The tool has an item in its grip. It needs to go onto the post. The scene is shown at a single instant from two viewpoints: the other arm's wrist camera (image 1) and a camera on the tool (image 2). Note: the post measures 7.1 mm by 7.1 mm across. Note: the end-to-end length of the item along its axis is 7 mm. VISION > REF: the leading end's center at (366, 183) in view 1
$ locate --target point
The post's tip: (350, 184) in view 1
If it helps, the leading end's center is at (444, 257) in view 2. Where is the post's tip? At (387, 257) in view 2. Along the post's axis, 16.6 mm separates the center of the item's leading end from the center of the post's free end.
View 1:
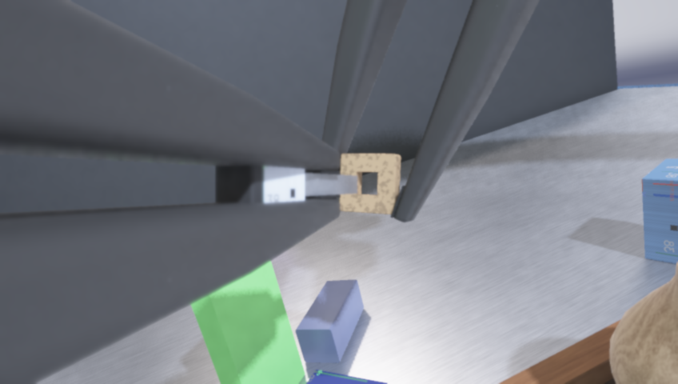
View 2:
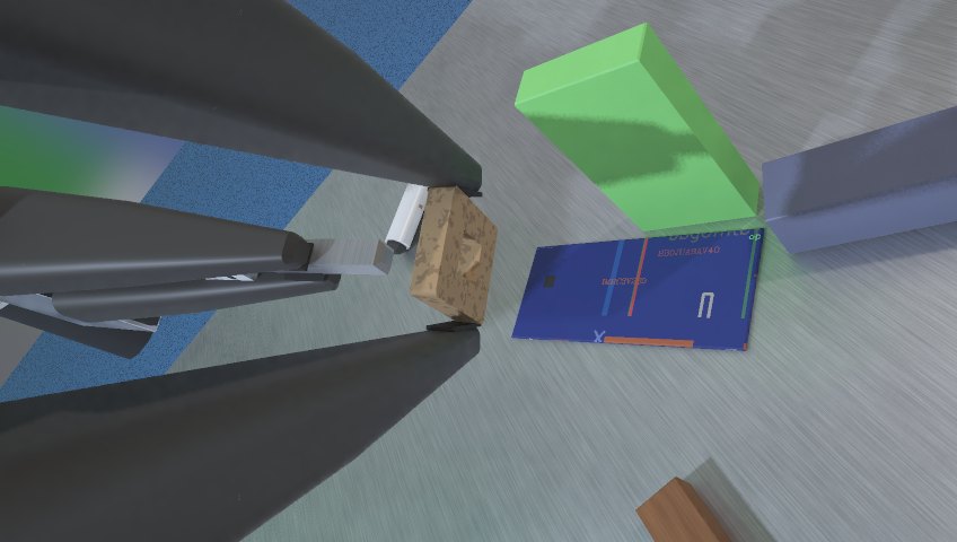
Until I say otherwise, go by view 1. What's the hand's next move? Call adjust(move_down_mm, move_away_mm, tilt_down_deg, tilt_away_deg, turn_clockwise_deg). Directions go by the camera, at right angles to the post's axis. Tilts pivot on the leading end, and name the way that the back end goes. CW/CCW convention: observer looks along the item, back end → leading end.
adjust(0.6, 0.3, 0, 0, 2)
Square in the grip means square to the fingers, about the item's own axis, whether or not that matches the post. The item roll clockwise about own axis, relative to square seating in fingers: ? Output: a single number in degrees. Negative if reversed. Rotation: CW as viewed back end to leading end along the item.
20
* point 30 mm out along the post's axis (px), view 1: (376, 184)
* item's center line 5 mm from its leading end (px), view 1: (370, 183)
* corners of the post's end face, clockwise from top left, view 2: (385, 245), (394, 252), (390, 268), (381, 261)
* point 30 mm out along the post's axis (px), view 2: (496, 258)
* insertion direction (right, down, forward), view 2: [-0.90, -0.02, 0.43]
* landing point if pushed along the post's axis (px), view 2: (386, 257)
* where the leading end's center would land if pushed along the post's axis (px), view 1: (351, 183)
